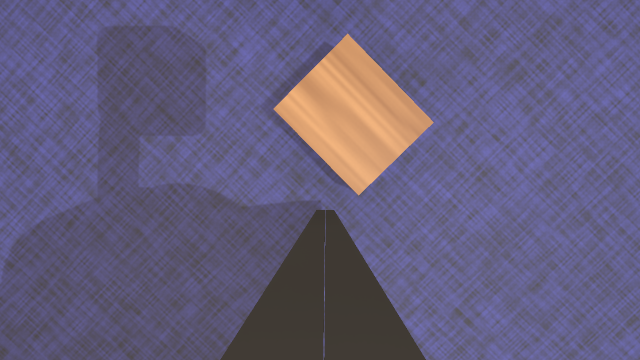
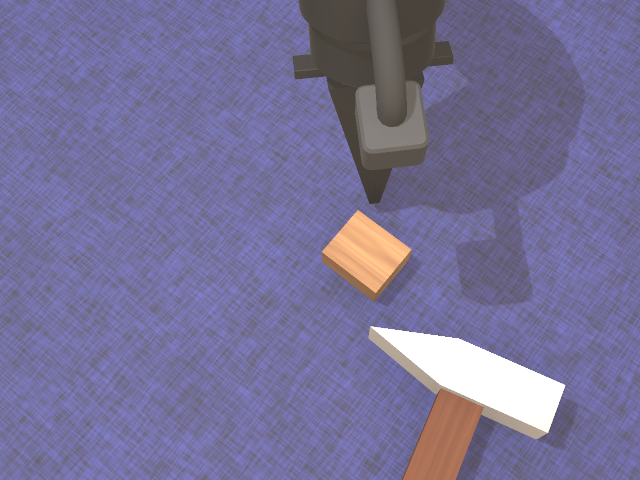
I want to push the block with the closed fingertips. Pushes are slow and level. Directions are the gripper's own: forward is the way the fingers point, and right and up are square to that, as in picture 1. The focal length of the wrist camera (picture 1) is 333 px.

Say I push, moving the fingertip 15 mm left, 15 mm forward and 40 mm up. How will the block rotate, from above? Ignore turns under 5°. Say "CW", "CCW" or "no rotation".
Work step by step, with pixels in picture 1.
The push goes from (325, 220) to (285, 107).
In picture 1, it goes mostly up.
The center of mass is at (351, 119).
The push's line passes left of the center of mass.
Pushing up, left of the center of mass, turns it clockwise.
Answer: CW
